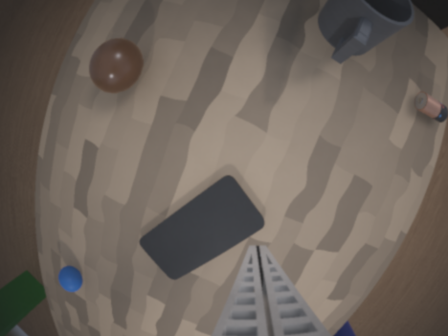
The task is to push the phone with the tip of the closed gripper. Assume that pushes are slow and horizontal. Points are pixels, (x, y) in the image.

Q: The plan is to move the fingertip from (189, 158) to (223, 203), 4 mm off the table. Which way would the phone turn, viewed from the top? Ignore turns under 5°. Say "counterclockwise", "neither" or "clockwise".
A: clockwise
